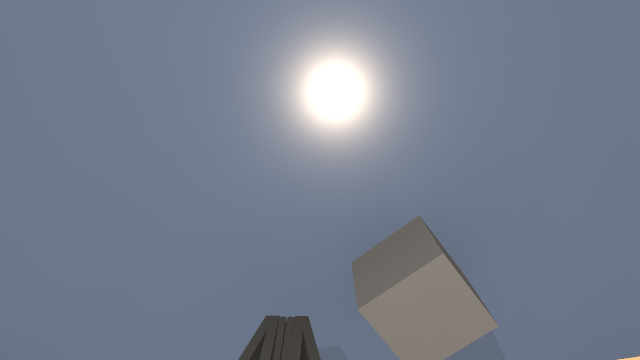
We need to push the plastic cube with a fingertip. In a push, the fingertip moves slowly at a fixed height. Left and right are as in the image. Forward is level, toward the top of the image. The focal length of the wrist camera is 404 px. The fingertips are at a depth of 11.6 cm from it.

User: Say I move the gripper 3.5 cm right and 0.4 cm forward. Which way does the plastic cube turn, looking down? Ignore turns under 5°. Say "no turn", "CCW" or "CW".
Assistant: CCW
